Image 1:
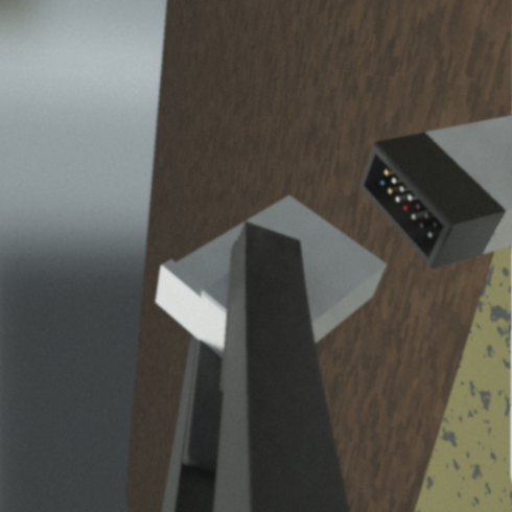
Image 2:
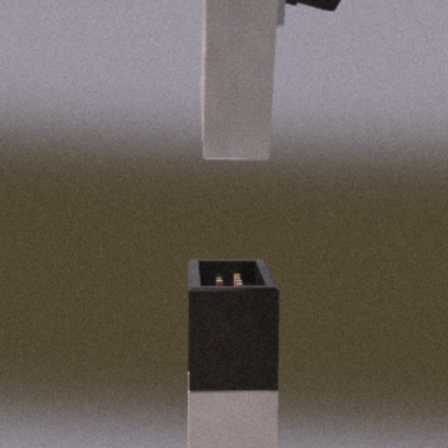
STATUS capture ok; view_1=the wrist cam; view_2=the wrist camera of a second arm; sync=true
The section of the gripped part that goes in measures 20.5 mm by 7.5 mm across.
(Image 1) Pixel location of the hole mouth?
(401, 204)
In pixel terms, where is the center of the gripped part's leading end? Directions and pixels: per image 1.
(331, 244)
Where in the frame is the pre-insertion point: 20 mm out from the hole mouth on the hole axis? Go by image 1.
(309, 226)
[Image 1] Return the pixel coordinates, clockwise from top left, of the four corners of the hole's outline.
(375, 152), (444, 226), (428, 258), (363, 185)
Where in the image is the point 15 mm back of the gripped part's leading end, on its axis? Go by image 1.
(273, 284)
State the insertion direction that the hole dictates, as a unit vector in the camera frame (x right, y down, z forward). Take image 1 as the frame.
[0.87, -0.22, 0.44]
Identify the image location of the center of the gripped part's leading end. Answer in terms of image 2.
(232, 126)
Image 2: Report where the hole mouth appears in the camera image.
(229, 272)
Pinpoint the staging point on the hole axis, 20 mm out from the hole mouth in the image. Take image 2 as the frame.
(230, 114)
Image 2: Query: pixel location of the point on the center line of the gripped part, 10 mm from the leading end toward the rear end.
(235, 45)
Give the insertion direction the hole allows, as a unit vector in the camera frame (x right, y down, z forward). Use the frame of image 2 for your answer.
[0.00, 0.98, 0.21]
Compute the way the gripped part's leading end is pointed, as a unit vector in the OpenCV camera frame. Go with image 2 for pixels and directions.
[-0.02, 0.85, 0.53]
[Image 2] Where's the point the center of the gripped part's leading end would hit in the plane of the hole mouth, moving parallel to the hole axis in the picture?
(231, 278)
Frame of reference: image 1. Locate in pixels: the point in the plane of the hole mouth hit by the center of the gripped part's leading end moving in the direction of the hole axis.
(417, 221)
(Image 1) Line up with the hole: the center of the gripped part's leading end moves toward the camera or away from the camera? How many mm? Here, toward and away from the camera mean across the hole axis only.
3.2 mm away
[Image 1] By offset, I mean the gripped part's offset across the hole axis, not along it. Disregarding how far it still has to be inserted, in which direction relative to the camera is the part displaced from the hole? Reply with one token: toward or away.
toward
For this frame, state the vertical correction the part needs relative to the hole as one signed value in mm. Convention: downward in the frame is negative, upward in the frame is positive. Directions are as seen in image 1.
+3.8 mm
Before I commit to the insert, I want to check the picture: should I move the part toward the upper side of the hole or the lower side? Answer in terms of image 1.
Move it toward the upper side in the picture.
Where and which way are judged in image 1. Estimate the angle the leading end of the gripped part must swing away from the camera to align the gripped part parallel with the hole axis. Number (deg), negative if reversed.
-14
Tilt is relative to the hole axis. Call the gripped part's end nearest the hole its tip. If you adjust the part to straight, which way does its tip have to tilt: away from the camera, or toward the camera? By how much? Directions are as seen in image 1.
Toward the camera, 14 degrees
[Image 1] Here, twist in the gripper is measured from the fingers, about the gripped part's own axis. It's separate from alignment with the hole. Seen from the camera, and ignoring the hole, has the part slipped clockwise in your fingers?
No
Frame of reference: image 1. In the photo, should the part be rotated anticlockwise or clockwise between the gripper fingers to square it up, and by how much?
It should be rotated 3° clockwise between the fingers.
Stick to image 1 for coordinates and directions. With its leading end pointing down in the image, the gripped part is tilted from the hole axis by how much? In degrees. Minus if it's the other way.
-14
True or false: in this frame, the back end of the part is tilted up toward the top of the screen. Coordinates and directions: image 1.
False
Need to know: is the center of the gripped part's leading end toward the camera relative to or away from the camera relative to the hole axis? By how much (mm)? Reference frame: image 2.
4.9 mm toward
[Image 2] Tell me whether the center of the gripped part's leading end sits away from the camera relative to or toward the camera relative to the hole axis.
Toward
